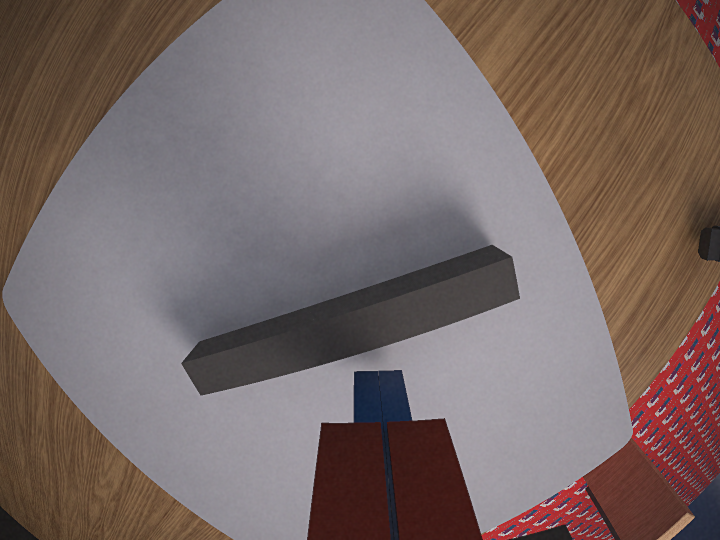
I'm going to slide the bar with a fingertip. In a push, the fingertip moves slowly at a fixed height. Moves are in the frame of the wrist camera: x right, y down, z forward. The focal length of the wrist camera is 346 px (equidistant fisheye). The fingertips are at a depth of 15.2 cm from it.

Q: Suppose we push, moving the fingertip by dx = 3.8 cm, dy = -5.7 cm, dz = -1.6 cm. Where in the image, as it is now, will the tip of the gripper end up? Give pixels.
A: (472, 252)

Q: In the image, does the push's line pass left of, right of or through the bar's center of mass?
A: Right of it

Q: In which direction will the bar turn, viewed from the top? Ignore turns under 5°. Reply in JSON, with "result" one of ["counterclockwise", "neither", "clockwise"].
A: {"result": "counterclockwise"}

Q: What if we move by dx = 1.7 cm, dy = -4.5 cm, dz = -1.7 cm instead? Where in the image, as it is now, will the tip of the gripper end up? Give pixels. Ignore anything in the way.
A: (423, 281)

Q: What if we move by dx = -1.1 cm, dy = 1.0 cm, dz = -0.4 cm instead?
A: (353, 401)
